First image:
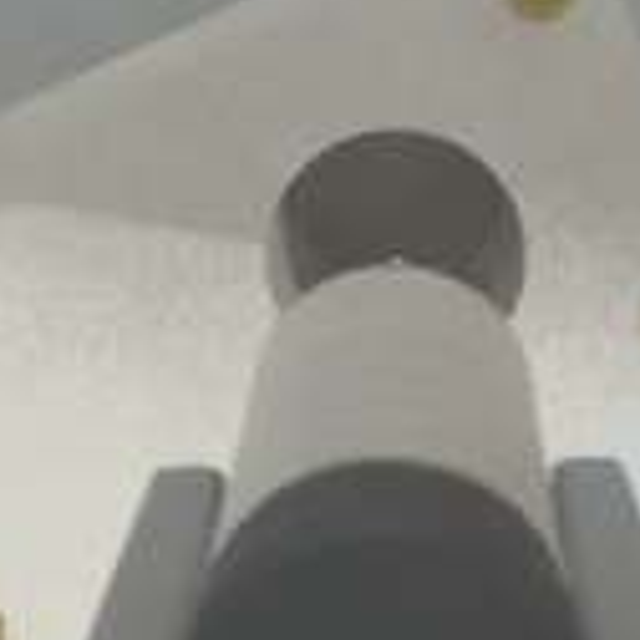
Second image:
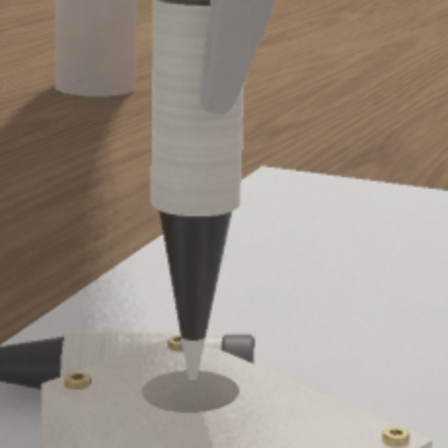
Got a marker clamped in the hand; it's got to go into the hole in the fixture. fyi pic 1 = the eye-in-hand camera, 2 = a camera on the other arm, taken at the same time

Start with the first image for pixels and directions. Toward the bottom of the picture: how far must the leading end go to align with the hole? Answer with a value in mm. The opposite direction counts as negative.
-0.4
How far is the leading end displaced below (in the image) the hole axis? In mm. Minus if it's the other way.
0.4
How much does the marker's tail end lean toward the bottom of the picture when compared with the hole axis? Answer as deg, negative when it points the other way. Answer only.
0
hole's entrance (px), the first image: (396,259)
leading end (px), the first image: (396,271)
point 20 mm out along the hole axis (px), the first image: (394,316)
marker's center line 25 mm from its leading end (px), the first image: (394,346)
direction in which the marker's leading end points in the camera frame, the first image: [-0.01, -0.30, 0.95]
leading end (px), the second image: (192,378)
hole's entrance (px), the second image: (190,390)
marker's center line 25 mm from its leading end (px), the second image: (194,272)
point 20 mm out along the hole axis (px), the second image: (192,306)
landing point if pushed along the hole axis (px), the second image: (192,390)
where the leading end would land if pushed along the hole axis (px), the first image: (396,263)
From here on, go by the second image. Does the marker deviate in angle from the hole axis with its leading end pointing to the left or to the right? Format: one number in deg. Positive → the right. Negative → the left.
0
